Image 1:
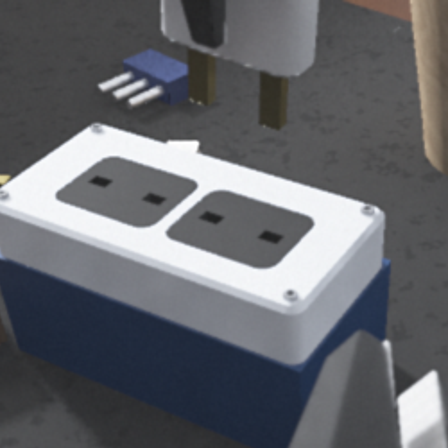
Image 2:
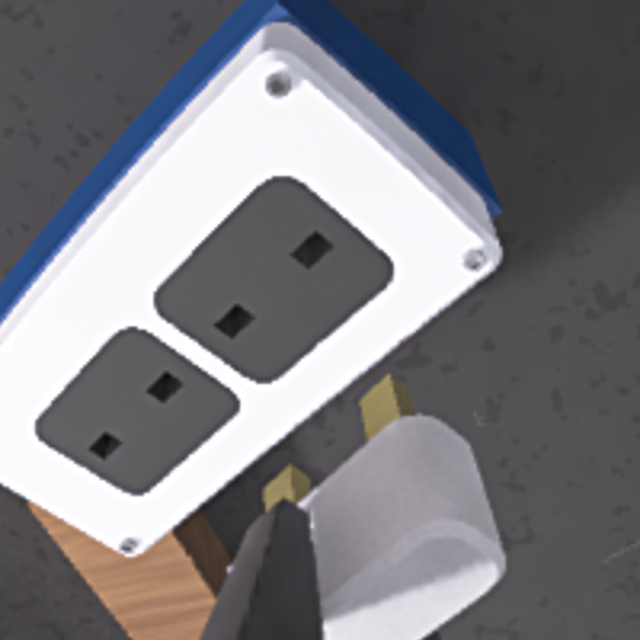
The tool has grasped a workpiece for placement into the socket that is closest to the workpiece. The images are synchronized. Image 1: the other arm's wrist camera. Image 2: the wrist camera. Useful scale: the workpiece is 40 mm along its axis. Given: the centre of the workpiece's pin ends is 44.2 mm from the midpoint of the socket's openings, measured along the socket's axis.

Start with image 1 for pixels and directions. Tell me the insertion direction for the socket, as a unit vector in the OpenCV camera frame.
[0.00, 0.71, 0.71]
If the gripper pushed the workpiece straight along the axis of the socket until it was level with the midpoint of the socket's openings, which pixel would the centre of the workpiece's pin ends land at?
[245, 247]
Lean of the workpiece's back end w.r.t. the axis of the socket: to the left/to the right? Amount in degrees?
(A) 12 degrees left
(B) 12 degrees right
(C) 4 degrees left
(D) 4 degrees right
D
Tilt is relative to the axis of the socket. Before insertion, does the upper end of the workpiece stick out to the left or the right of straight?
right
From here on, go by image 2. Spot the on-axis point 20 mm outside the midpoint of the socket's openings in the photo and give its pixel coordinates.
[268, 345]
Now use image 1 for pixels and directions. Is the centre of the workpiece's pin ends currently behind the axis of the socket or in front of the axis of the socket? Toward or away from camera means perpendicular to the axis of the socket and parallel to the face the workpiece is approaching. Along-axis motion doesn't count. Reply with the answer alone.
in front
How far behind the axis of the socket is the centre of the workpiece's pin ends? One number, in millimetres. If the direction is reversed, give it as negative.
-10.7
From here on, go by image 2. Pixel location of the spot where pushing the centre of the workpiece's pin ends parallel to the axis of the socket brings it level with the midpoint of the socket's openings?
[328, 289]
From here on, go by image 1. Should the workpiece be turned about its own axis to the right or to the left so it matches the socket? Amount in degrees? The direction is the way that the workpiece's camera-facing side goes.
2 degrees left
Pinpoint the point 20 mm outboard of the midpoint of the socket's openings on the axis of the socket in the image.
[236, 171]
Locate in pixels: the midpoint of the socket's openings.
[240, 227]
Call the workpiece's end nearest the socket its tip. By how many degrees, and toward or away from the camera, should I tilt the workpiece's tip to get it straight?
3 degrees, toward the camera.
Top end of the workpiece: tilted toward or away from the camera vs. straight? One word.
toward
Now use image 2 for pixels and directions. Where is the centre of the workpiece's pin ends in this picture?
[333, 437]
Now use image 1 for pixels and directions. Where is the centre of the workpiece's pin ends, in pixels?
[236, 113]
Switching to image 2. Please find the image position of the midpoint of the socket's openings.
[272, 286]
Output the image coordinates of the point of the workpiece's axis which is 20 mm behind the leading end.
[345, 525]
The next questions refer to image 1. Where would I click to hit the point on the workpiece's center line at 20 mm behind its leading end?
[237, 42]
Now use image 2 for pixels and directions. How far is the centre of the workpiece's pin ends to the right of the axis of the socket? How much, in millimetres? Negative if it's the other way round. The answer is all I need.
10.7
